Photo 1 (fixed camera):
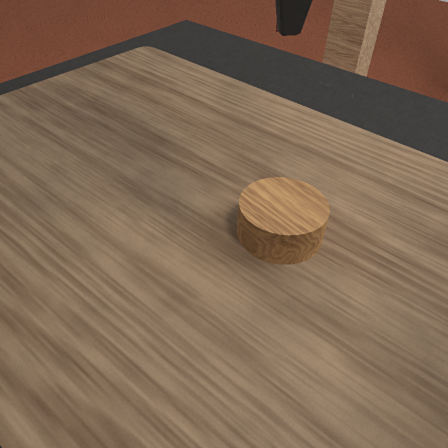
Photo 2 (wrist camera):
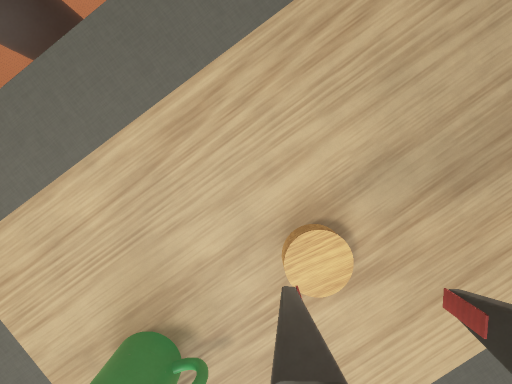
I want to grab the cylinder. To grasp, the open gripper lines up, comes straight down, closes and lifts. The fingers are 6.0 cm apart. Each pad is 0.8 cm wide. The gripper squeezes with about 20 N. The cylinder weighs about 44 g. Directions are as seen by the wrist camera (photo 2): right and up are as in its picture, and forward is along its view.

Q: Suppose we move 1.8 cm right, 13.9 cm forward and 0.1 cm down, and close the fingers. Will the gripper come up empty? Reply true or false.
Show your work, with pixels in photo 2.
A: Open fingertips: (295, 240) and (361, 241)
Their height above the table: 1.0 cm
Way in: a finger hits the cylinder at (297, 249).
Answer: true
